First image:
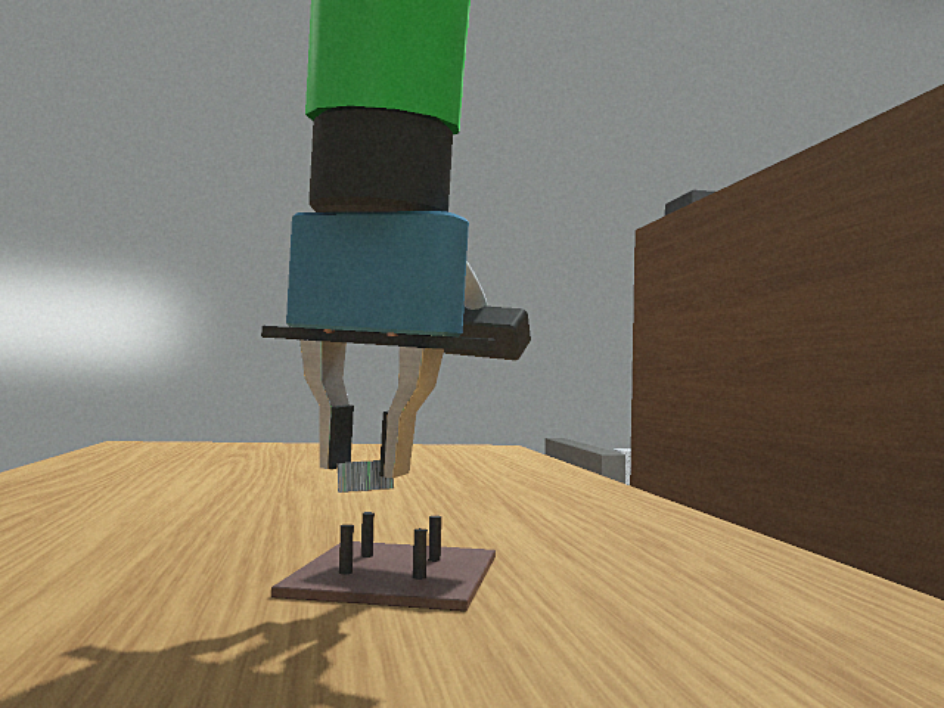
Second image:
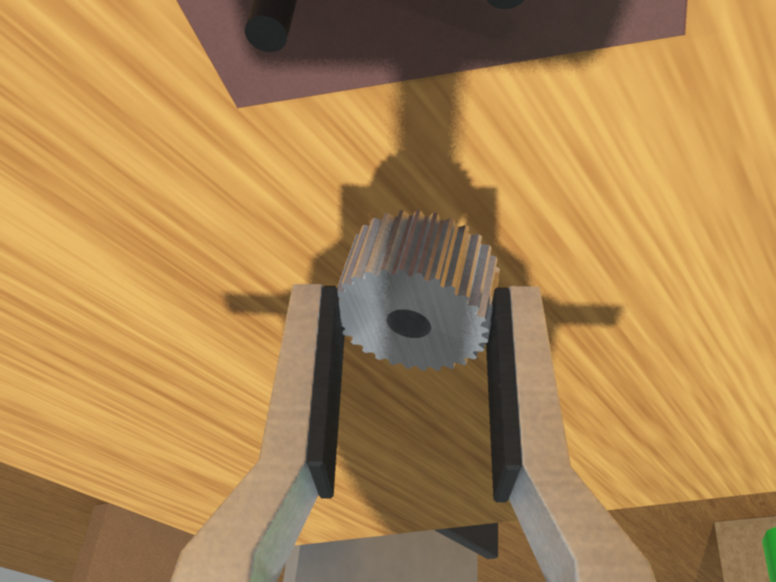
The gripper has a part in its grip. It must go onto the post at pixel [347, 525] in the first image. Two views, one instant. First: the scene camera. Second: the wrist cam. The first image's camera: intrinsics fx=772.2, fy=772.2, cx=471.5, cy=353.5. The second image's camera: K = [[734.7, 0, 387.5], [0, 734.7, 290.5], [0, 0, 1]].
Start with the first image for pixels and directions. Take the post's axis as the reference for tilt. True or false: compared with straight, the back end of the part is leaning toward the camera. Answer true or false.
false

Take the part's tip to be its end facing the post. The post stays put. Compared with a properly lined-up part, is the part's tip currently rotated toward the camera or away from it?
The tip is rotated 9° toward the camera.

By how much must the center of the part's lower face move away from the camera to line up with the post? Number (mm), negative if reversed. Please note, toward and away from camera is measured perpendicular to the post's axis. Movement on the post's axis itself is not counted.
+39

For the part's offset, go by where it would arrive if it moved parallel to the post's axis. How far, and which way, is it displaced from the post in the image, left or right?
9 mm right

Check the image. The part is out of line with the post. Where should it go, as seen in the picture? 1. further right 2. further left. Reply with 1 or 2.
2
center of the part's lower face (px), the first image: [366, 490]
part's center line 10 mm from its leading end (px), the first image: [365, 469]
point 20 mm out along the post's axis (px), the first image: [348, 487]
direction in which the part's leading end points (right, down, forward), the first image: [0.07, 0.98, -0.18]
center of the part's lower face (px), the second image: [424, 265]
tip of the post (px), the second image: [266, 34]
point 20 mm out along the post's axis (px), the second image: [243, 119]
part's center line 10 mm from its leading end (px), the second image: [412, 308]
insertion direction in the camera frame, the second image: [0.08, -0.83, 0.56]
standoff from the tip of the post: 24 mm
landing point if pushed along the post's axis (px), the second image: [430, 165]
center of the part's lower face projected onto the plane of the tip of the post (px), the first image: [364, 541]

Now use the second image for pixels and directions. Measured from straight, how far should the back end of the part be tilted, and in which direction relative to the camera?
4°, away from the camera

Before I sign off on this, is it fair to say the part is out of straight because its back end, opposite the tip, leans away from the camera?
No

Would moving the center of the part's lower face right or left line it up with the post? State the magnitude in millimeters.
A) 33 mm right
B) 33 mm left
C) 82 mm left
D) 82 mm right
B

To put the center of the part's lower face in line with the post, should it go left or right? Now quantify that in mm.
33 mm left

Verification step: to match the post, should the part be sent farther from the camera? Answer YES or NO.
NO

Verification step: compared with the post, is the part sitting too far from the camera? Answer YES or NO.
YES
